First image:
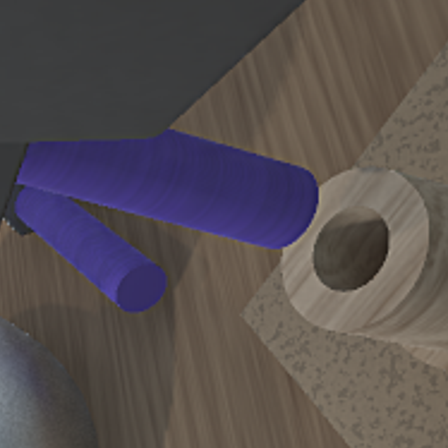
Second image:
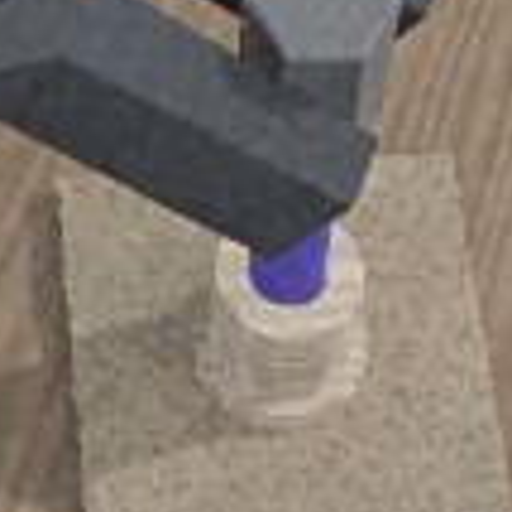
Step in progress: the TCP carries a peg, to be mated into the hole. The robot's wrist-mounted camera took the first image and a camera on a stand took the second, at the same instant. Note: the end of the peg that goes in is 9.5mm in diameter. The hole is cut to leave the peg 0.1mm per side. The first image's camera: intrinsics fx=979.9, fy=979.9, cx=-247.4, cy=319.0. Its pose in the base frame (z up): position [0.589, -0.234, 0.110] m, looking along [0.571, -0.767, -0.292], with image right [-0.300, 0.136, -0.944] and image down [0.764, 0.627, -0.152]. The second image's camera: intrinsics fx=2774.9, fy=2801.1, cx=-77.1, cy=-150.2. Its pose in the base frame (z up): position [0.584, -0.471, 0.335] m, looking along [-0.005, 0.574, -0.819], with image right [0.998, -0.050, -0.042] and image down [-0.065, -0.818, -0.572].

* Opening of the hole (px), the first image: (349, 248)
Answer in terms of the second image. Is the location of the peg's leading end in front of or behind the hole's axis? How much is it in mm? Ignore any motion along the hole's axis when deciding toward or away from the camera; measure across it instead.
4.0 mm in front
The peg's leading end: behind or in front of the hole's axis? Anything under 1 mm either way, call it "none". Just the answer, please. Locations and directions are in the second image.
In front
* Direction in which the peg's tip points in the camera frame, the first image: [0.94, 0.19, 0.27]
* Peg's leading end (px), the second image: (286, 270)
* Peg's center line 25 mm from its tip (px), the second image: (297, 181)
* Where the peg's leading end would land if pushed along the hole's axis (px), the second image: (281, 299)
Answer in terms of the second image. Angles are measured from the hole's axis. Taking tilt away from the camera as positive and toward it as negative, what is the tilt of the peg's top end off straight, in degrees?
-2°
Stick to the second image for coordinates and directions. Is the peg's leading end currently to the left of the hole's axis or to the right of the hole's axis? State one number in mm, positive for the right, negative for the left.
-0.4
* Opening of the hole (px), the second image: (289, 271)
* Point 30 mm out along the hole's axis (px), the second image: (306, 156)
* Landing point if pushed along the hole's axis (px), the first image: (337, 220)
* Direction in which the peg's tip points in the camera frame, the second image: [0.06, 0.54, 0.84]
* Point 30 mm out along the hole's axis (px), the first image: (128, 198)
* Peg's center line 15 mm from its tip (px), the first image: (172, 177)
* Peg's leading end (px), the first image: (283, 207)
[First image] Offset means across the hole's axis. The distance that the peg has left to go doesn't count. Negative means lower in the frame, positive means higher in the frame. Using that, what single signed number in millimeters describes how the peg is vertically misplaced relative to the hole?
+2.8 mm
